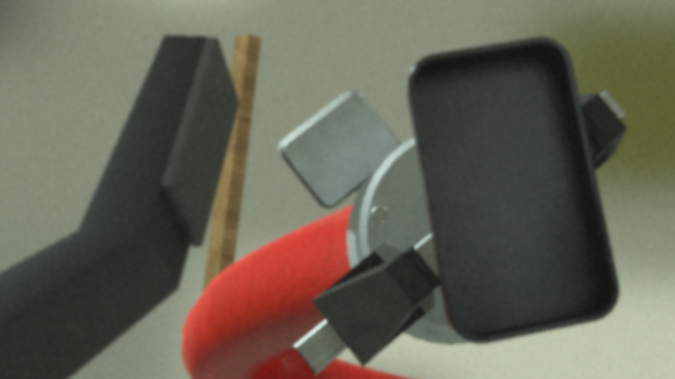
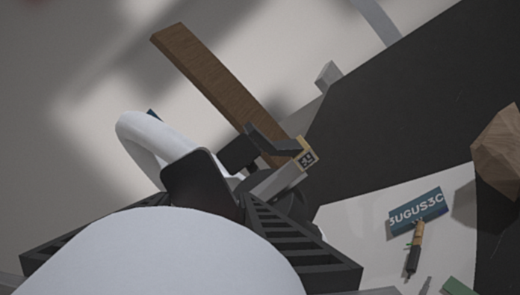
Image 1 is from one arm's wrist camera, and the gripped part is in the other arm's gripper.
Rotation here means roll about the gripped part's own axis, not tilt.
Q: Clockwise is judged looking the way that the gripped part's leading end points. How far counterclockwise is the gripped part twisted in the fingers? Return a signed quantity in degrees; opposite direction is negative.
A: 29
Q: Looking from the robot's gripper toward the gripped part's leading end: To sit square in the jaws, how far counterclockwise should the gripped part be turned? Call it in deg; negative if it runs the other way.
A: -29
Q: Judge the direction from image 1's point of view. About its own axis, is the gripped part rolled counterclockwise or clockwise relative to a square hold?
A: clockwise
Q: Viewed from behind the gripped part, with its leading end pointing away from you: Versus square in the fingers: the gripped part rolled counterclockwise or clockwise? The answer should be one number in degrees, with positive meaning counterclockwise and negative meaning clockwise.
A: 29
